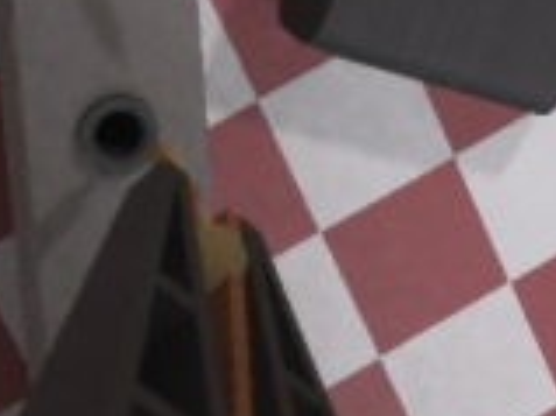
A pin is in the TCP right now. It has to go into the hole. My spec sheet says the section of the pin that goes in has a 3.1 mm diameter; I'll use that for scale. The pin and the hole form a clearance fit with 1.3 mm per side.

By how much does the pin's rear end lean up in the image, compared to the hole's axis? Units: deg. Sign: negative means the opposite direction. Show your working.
Tip at x=156, y=141
30 mm back along its center line: x=208, y=258
If it were straight, that would be at x=233, y=242
The difference has a component of 14.3 px down in the image
At about 10.17 px/mm, that's 14.3 / 10.17 = 1.4 mm
Its rear end leans asin(1.4 / 30) = 3° that way, so its tip points up in the image
Final answer: -3

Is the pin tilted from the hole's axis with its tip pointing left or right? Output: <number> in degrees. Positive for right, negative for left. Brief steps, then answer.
Tip at x=156, y=141
30 mm back along its center line: x=208, y=258
If it were straight, that would be at x=233, y=242
The difference has a component of 24.8 px left
At about 10.39 px/mm, that's 24.8 / 10.39 = 2.4 mm
Its rear end leans asin(2.4 / 30) = 5° that way, so its tip points right
Final answer: 5

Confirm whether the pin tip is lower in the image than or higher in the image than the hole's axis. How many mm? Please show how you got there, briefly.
Tip at x=156, y=141, hole at x=119, y=136
Gap along the axis ≈ 6.2 mm
Pushed straight in, it lands at x=144, y=124
Its miss has a component of 10.3 px up in the image
Scale that way ≈ 8.43 px/mm
Offset = 10.3 / 8.43 = 1.2 mm
Final answer: higher, 1.2 mm

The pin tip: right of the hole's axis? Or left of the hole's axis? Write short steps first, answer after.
Tip at x=156, y=141, hole at x=119, y=136
Gap along the axis ≈ 6.2 mm
Pushed straight in, it lands at x=144, y=124
Its miss has a component of 24.2 px right
Scale that way ≈ 8.6 px/mm
Offset = 24.2 / 8.6 = 2.8 mm
Final answer: right

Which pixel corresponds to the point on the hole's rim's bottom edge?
x=120, y=160

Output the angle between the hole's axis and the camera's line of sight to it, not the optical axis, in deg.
22°

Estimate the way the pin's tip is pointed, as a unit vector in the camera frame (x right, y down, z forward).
[-0.17, -0.22, 0.96]
